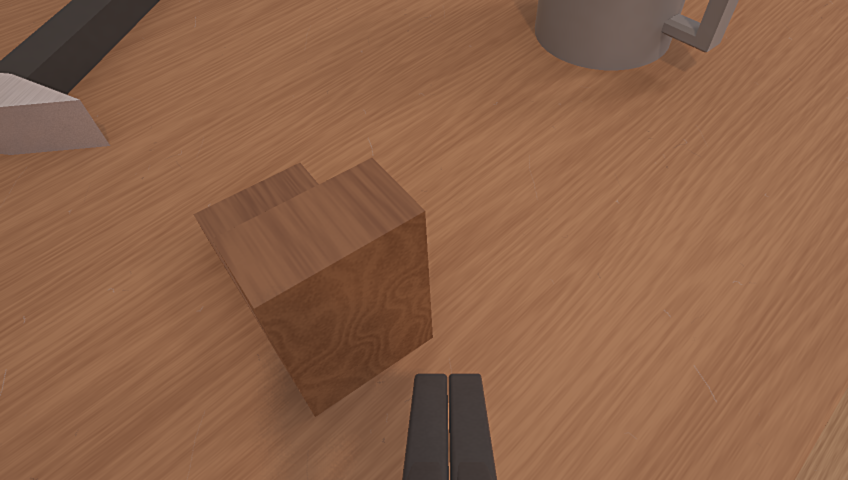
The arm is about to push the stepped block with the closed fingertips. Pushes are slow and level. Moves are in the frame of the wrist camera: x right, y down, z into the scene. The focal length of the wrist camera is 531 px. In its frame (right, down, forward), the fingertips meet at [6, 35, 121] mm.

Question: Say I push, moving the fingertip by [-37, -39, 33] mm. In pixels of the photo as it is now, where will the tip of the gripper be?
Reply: [315, 223]

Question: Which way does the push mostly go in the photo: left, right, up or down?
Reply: up

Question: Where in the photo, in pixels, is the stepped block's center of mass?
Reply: [319, 277]

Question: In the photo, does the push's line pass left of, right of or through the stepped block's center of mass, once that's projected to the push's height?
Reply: Through it

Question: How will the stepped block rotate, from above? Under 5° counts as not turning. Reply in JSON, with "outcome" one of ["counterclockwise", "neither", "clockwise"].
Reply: {"outcome": "neither"}

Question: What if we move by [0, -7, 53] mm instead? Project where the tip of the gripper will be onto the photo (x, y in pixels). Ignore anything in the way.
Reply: [440, 324]

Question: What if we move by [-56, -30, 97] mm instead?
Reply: [300, 251]

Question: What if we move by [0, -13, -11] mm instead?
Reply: [450, 343]

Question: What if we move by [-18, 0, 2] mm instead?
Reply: [371, 388]

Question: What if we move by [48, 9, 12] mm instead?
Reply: [636, 414]

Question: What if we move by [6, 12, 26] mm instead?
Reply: [464, 408]

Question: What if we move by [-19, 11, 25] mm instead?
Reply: [374, 406]
